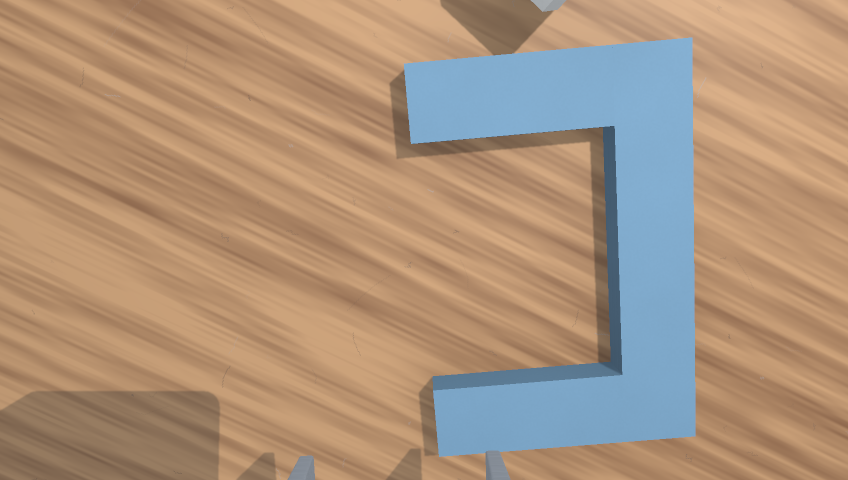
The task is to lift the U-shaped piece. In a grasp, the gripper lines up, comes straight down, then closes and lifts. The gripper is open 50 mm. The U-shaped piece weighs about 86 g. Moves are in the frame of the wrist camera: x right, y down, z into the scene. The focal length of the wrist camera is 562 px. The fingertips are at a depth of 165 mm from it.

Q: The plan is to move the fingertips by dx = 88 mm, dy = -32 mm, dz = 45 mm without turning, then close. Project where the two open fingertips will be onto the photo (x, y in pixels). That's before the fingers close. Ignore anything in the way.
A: (574, 341) and (708, 337)

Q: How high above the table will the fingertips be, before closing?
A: 6 mm

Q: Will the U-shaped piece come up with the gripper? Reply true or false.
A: true
